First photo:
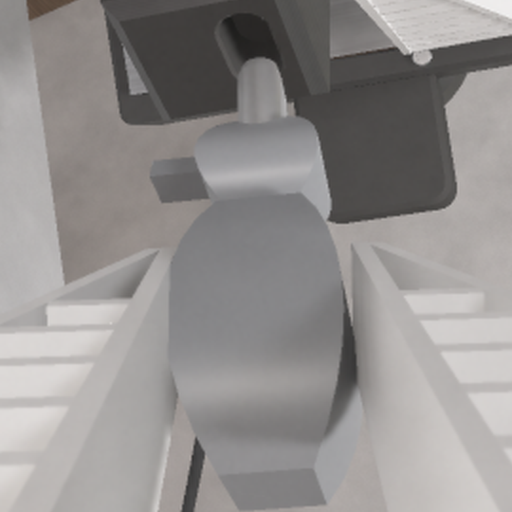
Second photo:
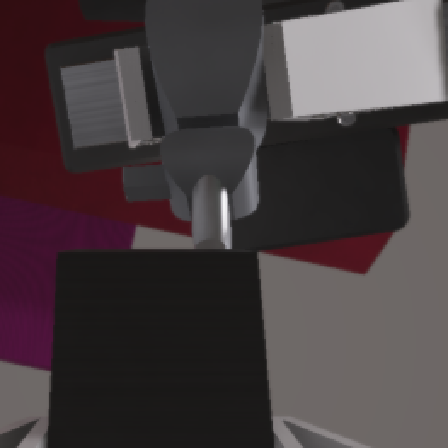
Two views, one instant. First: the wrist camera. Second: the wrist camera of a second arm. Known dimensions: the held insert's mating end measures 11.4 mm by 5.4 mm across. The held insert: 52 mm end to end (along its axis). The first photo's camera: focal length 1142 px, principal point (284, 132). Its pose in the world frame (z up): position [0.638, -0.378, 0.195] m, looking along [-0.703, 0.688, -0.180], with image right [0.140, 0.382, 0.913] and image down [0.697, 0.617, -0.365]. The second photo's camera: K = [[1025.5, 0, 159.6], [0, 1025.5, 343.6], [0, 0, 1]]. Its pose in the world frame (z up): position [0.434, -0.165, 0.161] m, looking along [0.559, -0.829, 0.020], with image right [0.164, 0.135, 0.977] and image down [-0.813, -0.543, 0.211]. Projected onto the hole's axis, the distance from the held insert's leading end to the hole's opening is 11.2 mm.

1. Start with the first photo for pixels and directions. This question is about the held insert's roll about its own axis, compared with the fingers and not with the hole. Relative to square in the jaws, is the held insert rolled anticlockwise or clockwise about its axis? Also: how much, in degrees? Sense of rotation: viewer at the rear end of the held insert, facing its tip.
anticlockwise, 8°

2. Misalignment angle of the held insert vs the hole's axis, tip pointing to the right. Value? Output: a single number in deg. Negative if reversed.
-4

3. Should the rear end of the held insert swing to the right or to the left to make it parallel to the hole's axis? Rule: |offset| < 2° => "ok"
left

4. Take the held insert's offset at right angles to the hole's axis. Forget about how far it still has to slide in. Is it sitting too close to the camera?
Yes

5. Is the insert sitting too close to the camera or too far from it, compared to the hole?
Too close

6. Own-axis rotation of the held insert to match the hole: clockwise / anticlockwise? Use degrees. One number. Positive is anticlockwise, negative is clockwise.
8

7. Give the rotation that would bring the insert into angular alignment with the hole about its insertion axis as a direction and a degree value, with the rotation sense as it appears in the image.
anticlockwise 8 deg

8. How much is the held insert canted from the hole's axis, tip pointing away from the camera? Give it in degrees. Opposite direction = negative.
-7

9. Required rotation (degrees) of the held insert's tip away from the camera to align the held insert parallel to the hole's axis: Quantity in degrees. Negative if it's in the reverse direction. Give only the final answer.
7
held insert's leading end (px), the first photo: (262, 80)
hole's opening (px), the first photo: (250, 50)
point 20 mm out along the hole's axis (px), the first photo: (243, 163)
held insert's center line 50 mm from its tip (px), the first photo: (274, 475)
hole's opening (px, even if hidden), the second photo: (191, 297)
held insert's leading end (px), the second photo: (211, 255)
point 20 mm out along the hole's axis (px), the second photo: (187, 188)
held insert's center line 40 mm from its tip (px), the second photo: (209, 45)
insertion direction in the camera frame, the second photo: [0.01, 0.84, -0.55]
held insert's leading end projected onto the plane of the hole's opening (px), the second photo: (215, 317)
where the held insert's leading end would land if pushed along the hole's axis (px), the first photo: (265, 19)
